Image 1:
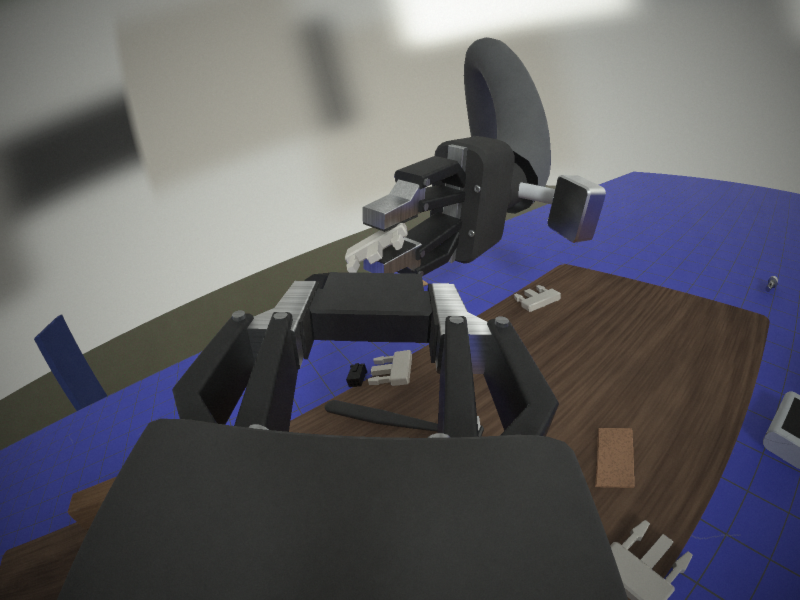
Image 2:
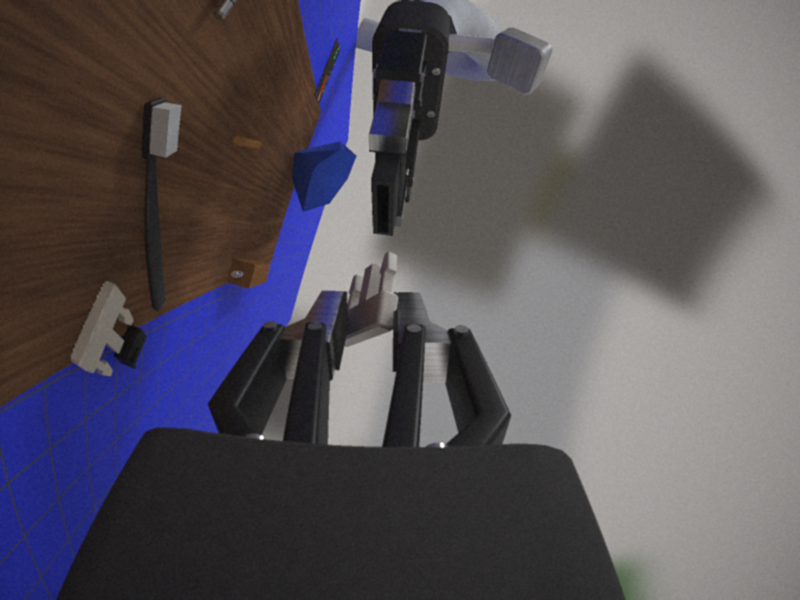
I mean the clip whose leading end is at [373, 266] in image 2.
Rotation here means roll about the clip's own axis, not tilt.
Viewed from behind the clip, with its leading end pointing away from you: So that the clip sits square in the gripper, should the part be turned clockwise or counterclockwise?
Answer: Counterclockwise
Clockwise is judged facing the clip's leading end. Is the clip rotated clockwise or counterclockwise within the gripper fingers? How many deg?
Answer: Counterclockwise, 32 degrees
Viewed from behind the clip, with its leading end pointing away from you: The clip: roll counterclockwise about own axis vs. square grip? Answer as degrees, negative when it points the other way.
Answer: -32
